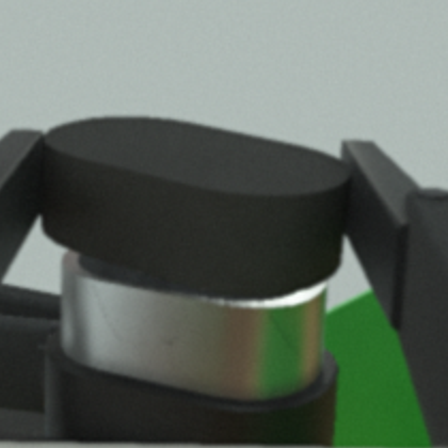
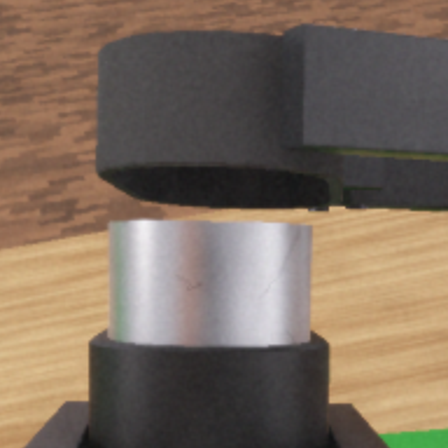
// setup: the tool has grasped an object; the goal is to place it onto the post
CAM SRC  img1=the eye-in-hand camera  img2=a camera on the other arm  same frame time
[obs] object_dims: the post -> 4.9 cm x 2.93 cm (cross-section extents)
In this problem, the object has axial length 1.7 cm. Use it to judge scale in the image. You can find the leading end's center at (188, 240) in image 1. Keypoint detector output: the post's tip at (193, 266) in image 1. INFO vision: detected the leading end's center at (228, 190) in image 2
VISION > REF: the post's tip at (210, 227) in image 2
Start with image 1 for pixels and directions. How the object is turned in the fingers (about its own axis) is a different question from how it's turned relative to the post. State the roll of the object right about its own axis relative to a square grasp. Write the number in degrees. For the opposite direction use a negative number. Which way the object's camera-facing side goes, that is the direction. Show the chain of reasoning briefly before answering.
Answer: Across its leading end, its midline runs from (65, 206) to (330, 280)
Square in the fingers, that would run from (32, 230) to (341, 250)
So it's rolled about 31° left
Answer: -31

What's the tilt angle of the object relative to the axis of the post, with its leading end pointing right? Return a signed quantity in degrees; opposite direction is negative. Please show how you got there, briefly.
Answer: Leading end at (188, 240)
10 mm back along its center line: (192, 187)
If it were straight, that would be at (190, 186)
The difference has a component of 2.2 px right
At about 5.72 px/mm, that's 2.2 / 5.72 = 0.4 mm
Its tail end leans asin(0.4 / 10) = 2° that way, so its leading end points left
Answer: -2

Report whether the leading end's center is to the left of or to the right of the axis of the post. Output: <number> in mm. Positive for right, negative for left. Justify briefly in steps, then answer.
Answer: Leading end at (188, 240), post at (193, 266)
Gap along the axis ≈ 5.6 mm
Pushed straight on, it lands at (187, 270)
Its miss has a component of 5.6 px left
Scale that way ≈ 5.56 px/mm
Offset = 5.6 / 5.56 = 1.0 mm
Answer: -1.0

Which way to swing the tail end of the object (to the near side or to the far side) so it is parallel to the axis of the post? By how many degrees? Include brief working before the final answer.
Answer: Leading end at (188, 240)
10 mm back along its center line: (192, 187)
If it were straight, that would be at (190, 186)
The difference has a component of 0.6 px to the near side
At about 1.48 px/mm, that's 0.6 / 1.48 = 0.4 mm
Its tail end leans asin(0.4 / 10) = 2° that way, so its leading end points to the far side
Answer: 2° to the far side

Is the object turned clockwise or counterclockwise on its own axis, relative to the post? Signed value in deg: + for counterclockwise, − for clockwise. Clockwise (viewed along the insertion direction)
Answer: -7

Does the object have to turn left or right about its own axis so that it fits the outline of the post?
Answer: right

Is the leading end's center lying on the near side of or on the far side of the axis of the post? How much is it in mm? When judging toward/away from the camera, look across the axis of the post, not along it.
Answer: 2.4 mm to the near side
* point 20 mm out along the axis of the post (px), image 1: (196, 158)
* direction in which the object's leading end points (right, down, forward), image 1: [-0.08, 0.96, 0.25]
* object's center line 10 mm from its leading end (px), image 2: (229, 124)
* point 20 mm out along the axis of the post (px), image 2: (212, 93)
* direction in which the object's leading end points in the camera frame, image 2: [-0.03, 1.00, 0.08]
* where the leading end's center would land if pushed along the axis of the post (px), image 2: (227, 227)

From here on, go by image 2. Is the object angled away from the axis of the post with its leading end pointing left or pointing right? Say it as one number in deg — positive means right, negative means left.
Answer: -1
